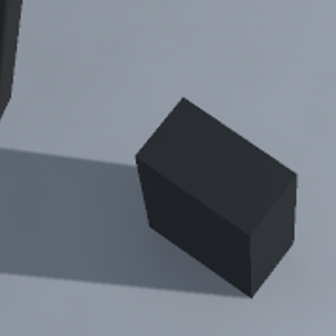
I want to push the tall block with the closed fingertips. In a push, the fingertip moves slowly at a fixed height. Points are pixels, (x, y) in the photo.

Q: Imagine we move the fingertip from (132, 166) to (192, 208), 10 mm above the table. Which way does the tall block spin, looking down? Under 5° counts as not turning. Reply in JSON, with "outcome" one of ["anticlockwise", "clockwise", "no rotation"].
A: {"outcome": "no rotation"}
